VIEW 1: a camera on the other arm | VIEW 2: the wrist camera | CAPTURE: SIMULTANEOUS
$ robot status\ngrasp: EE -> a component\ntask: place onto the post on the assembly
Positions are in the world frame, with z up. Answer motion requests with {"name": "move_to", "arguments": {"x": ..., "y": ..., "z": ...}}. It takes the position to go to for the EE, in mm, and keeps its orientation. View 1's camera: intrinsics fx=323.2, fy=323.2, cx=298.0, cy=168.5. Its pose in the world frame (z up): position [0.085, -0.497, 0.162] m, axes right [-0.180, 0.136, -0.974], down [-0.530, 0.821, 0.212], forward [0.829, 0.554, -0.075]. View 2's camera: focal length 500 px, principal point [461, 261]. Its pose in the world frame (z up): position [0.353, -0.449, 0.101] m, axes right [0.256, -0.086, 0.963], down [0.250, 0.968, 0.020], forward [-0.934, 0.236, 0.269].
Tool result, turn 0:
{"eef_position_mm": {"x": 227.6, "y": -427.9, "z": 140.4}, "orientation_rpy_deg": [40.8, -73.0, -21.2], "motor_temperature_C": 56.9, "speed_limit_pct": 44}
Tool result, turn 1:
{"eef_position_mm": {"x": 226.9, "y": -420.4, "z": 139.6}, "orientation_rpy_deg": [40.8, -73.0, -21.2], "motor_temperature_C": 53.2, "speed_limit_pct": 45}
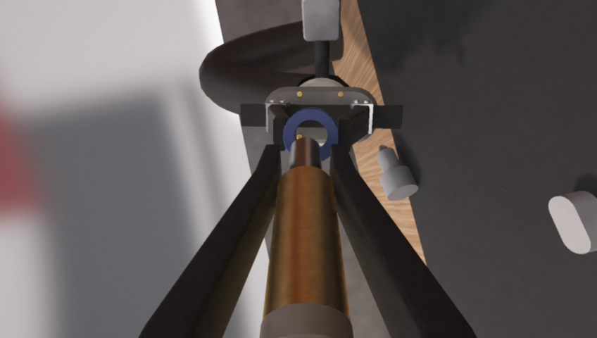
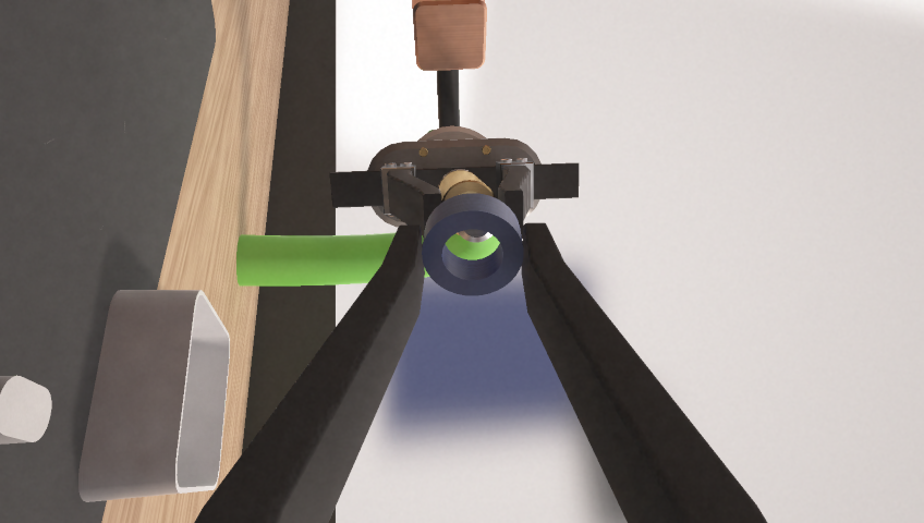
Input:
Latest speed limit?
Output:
45%

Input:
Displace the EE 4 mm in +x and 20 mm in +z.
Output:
{"name": "move_to", "arguments": {"x": 230.9, "y": -420.4, "z": 159.6}}

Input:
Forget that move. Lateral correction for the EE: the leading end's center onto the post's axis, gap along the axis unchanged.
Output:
{"name": "move_to", "arguments": {"x": 227.4, "y": -422.2, "z": 141.9}}

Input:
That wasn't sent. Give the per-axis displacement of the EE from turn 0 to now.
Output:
{"x": -0.7, "y": 7.5, "z": -0.8}
